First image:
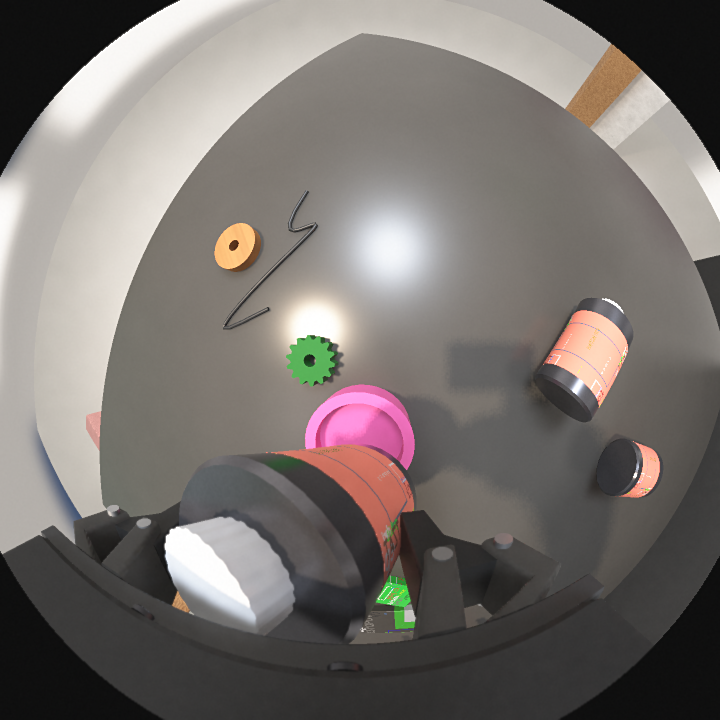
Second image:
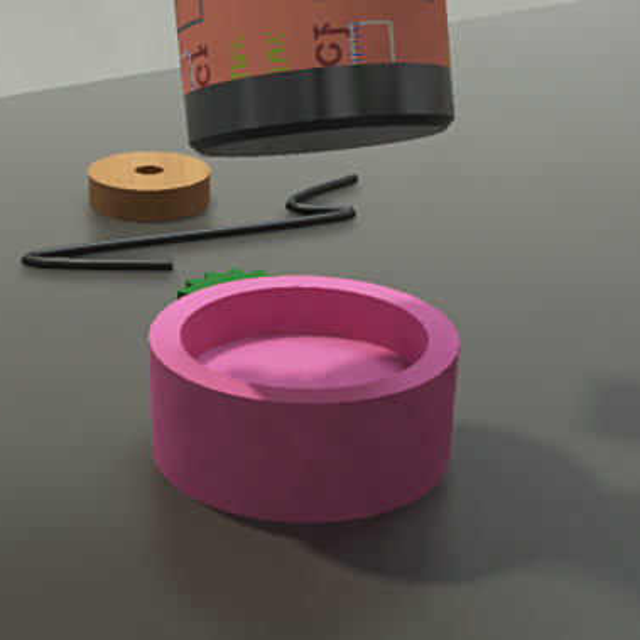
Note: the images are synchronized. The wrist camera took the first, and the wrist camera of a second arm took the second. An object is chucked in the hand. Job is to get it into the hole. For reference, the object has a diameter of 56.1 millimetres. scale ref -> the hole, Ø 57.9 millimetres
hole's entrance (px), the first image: (358, 446)
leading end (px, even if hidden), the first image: (358, 499)
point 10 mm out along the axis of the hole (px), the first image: (356, 452)
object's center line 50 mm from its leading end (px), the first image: (304, 536)
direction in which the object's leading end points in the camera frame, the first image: [0.32, 0.24, 0.92]
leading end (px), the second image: (322, 142)
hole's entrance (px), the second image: (304, 334)
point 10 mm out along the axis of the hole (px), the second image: (305, 293)
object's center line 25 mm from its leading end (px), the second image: (311, 19)
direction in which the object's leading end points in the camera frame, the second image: [0.09, 0.98, 0.15]
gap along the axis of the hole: 48.0 mm
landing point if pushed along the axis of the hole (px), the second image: (316, 350)
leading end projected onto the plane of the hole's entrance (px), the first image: (367, 457)
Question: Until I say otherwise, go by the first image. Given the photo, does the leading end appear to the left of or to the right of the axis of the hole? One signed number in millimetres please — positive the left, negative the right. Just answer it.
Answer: -7.0
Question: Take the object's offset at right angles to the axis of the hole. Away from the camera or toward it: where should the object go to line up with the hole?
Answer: Toward it
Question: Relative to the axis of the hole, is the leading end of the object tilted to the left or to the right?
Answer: right
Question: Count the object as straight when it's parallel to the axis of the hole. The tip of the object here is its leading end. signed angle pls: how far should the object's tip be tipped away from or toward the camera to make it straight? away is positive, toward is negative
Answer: -15.4°
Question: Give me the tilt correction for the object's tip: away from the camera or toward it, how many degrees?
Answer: Toward the camera, 15.4°
